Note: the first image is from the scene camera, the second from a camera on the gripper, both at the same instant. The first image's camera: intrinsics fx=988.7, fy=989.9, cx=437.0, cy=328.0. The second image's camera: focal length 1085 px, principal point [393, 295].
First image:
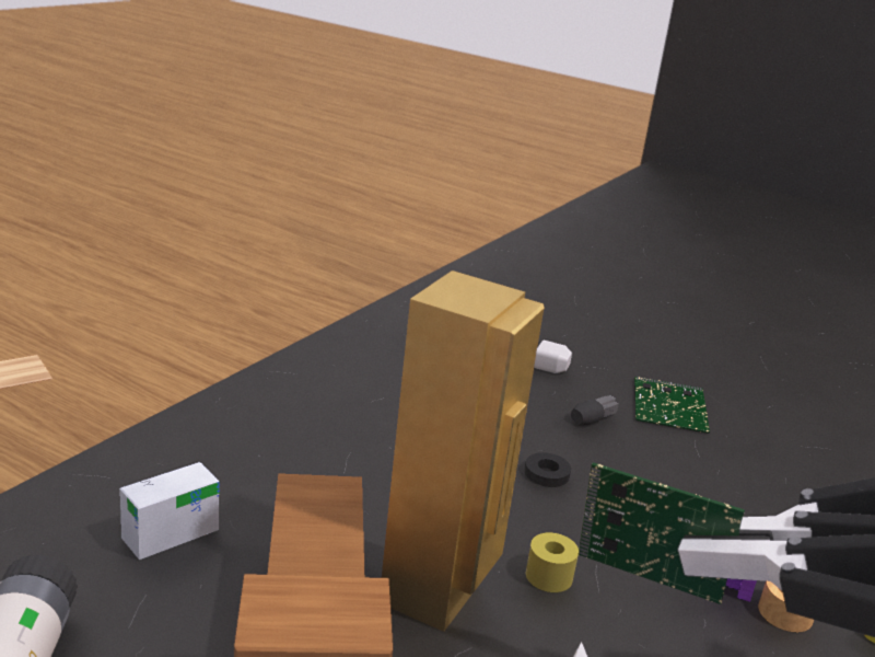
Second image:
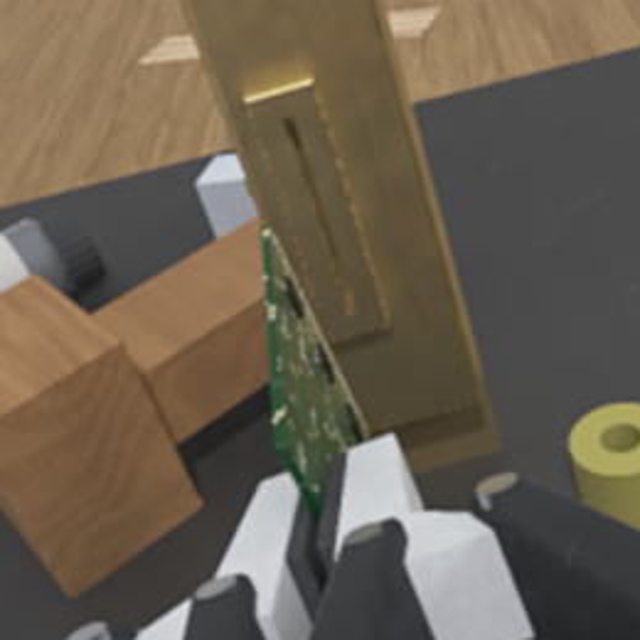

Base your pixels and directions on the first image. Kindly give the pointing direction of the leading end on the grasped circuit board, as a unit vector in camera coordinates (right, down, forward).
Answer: [-0.90, -0.25, 0.36]
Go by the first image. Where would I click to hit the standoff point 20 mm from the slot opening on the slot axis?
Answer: [554, 486]
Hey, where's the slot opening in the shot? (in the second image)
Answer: [322, 221]
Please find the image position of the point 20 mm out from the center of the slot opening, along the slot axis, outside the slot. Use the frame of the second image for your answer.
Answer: [329, 271]
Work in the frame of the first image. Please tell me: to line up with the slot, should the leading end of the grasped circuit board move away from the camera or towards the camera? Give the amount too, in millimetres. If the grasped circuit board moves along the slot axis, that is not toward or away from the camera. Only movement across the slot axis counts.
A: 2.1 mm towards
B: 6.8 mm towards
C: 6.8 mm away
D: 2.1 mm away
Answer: D
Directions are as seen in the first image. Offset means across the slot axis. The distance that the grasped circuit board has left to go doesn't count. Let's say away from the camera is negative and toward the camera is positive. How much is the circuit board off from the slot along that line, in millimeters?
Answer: +2.1 mm
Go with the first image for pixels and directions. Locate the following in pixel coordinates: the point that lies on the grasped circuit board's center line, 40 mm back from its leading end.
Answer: [681, 541]
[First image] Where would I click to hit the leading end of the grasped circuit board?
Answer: [585, 509]
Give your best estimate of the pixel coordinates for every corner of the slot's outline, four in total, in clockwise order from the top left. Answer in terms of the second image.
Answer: [282, 119], [292, 116], [358, 312], [349, 315]
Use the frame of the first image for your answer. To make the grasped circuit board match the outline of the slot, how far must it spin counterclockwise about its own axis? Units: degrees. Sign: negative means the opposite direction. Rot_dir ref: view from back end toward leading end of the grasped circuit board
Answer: -5
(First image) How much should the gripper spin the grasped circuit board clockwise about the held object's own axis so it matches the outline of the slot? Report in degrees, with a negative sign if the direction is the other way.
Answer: 5
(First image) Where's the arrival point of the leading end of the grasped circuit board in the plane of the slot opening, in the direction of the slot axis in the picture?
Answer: [505, 480]
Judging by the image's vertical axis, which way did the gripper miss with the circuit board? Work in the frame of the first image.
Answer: Down
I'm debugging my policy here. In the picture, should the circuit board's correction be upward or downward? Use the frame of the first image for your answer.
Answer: Upward
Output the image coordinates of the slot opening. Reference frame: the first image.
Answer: [510, 470]
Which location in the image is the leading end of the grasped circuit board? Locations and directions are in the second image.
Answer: [316, 333]
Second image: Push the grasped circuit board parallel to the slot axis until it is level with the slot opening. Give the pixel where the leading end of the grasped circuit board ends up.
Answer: [306, 237]
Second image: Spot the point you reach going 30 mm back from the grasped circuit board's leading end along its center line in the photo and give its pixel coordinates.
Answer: [331, 435]
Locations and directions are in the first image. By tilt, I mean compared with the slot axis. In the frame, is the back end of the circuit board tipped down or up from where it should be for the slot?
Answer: up
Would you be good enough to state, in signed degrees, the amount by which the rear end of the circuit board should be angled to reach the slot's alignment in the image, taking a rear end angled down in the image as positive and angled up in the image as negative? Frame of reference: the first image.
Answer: +2°
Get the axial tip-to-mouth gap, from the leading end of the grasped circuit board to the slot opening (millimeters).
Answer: 35.7 mm
